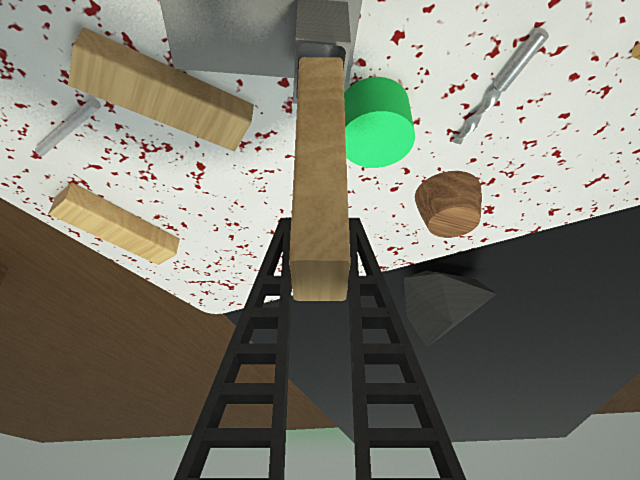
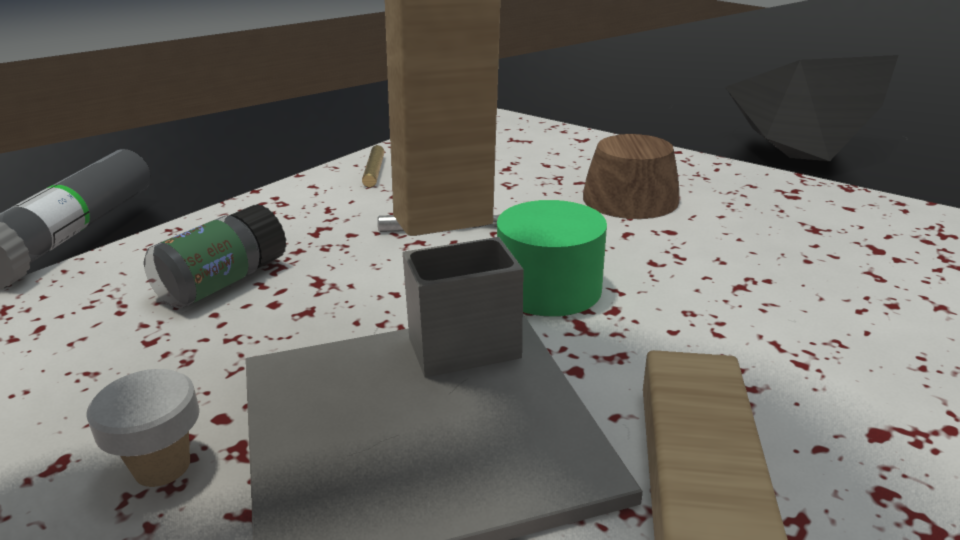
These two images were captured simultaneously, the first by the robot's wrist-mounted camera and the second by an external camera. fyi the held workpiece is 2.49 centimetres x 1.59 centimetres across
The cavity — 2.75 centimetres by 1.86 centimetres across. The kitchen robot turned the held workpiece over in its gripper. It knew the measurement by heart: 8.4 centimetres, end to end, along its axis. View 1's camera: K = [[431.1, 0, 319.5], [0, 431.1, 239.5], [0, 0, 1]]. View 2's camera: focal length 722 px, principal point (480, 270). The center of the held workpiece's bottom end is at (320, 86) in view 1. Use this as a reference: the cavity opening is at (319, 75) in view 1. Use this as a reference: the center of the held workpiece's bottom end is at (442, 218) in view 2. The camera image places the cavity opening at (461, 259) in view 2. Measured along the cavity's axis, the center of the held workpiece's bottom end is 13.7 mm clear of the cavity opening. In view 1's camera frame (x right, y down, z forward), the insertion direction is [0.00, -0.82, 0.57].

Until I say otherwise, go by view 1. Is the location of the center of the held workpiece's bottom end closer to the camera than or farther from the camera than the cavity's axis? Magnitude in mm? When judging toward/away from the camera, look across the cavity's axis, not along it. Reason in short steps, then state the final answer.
View 1: tip at (320, 86), cavity at (319, 75)
View 2: tip at (442, 218), cavity at (461, 259)
Let g be the gap along the axis, d the offset away from view 1's camera, and s the offset to the right in view 1
s ≈ 0.4 mm
In view 1 it looks 3.7 mm out along the axis: 0.57 g + 0.82 d = 3.7
In view 2 it looks 11.4 mm out along the axis: 0.88 g + 0.16 d + 0.44 s = 11.4
Solving: g = 13.7 mm, d = -5.0 mm
Answer: closer, 5.0 mm
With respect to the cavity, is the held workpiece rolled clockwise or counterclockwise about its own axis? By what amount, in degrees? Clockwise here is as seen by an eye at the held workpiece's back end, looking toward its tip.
counterclockwise, 5 degrees
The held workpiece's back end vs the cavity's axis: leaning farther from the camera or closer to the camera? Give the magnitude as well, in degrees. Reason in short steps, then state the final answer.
Tip at (320, 86)
50 mm back along its center line: (320, 187)
If it were straight, that would be at (321, 183)
The difference has a component of 4.1 px farther from the camera
At about 2.1 px/mm, that's 4.1 / 2.1 = 2.0 mm
Its back end leans asin(2.0 / 50) = 2° that way, so its tip points closer to the camera
Answer: farther, 2 degrees
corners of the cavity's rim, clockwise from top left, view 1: (299, 42), (346, 46), (338, 104), (295, 101)
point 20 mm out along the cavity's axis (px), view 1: (319, 107)
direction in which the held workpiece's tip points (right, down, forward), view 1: [0.00, -0.84, 0.54]
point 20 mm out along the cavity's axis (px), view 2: (459, 195)
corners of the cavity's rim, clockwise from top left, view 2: (407, 252), (496, 238), (517, 266), (422, 282)
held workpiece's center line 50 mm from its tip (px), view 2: (442, 32)
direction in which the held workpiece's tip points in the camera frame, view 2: [-0.02, 0.88, 0.48]
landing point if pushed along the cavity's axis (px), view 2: (444, 262)
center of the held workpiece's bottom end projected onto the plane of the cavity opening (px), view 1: (320, 64)
